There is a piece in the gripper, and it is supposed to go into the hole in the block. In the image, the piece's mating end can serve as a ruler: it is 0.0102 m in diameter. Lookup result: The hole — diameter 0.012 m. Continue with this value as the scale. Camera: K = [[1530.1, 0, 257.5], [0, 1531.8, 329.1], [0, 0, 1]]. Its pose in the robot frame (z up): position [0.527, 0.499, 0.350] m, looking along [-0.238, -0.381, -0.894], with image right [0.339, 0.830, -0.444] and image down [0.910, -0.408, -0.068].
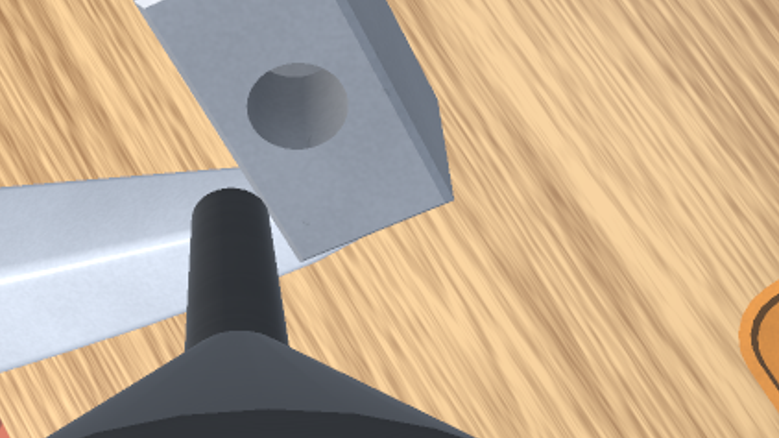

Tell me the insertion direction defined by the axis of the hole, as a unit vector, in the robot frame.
[-0.77, -0.02, -0.63]
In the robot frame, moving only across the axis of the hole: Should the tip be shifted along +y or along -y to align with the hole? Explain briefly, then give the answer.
Move right ≈ 7.5 mm, along [0.33, 0.83, -0.44]
Move to the far side ≈ 2.0 mm, along [0.54, -0.55, -0.64]
y: 7.5 × 0.83 + 2.0 × -0.55 = 5.1 mm
Answer: +y
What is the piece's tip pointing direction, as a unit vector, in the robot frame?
[-0.79, -0.06, -0.61]
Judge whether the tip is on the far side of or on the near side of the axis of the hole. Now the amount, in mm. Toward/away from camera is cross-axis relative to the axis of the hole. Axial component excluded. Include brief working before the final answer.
Tip at (230, 219), hole at (297, 107)
Gap along the axis ≈ 24.8 mm
Pushed straight in, it lands at (233, 93)
Its miss has a component of 14.6 px to the near side
Scale that way ≈ 7.26 px/mm
Offset = 14.6 / 7.26 = 2.0 mm
Answer: near side, 2.0 mm
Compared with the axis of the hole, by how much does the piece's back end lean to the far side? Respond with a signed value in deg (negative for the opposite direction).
0
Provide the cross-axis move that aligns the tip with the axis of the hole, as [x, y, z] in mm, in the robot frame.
[3.6, 5.2, -4.6]
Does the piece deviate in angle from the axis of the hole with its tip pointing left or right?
left
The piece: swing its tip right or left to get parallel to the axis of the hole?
right
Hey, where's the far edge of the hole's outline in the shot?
(297, 149)
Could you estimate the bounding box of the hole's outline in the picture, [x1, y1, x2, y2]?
[247, 63, 348, 149]
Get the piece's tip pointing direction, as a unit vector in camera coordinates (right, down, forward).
[-0.04, -0.66, 0.75]
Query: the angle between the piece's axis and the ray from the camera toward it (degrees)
37 degrees
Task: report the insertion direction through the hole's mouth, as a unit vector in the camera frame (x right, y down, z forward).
[0.00, -0.65, 0.76]
